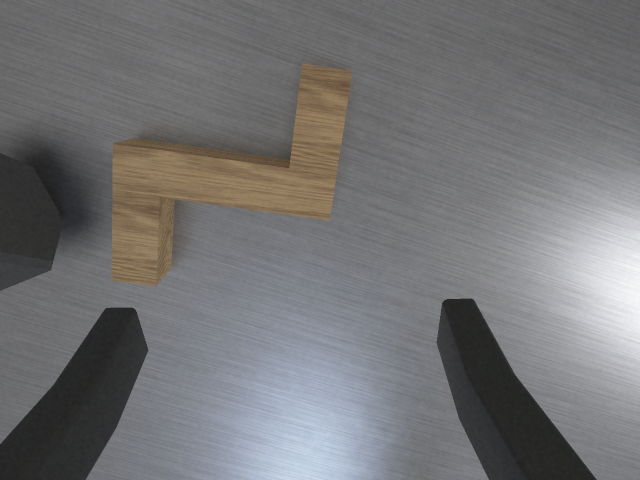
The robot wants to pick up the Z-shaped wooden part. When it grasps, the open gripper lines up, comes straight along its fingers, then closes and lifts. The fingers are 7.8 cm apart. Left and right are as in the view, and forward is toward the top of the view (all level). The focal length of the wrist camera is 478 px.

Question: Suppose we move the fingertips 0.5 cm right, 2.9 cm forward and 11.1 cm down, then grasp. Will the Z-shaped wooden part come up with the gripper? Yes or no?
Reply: No

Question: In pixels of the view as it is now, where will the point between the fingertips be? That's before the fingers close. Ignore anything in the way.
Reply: (314, 157)

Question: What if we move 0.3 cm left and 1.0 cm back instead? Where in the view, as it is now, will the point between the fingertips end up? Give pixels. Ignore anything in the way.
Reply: (278, 361)

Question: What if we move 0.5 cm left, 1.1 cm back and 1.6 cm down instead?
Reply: (277, 333)
